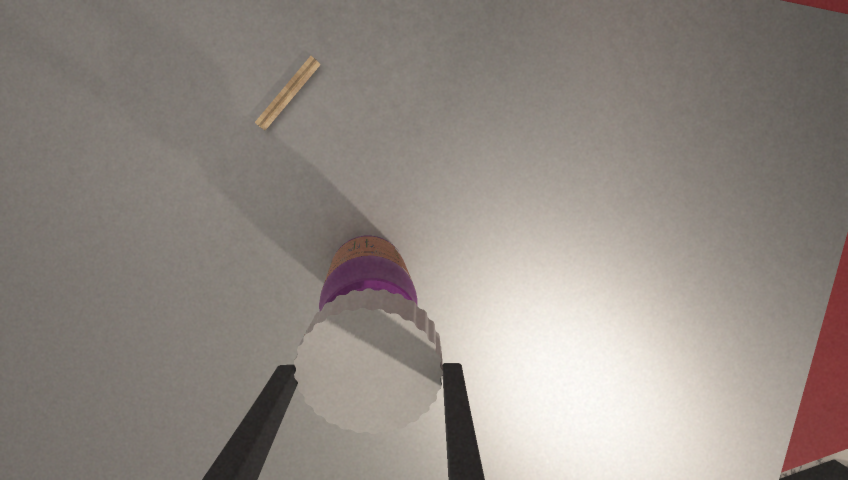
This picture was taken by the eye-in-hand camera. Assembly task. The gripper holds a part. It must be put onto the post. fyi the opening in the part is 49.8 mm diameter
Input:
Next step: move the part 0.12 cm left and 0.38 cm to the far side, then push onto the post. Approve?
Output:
Not yet. Swing the part's tail end 8° right and 8° to the near side, pivoting on its leading end. Then make that move, and guide it straight on.

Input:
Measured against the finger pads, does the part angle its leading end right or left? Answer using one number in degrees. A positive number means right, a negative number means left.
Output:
0

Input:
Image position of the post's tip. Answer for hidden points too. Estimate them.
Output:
[369, 327]

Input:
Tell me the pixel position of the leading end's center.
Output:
[373, 350]

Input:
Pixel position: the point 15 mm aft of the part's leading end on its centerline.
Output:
[368, 374]

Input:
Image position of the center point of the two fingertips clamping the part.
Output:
[370, 371]

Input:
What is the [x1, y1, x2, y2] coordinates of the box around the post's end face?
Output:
[320, 280, 417, 371]

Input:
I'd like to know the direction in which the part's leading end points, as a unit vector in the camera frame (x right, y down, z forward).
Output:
[0.00, -0.32, 0.95]

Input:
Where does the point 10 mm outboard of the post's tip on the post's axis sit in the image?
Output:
[370, 335]

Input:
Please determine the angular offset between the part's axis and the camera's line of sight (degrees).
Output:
34°

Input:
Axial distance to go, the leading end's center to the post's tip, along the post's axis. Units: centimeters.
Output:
3.36 cm

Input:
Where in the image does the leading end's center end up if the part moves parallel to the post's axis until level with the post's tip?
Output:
[372, 319]

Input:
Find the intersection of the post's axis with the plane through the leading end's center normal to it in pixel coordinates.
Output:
[371, 359]
